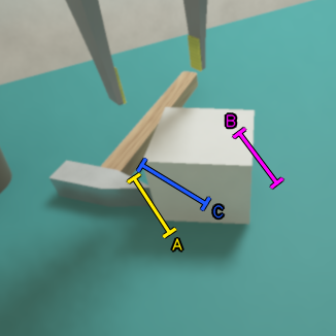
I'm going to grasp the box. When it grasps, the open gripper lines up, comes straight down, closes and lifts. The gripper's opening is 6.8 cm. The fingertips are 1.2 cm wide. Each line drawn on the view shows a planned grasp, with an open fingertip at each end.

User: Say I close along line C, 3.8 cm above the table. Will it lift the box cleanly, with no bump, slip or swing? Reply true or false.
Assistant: false
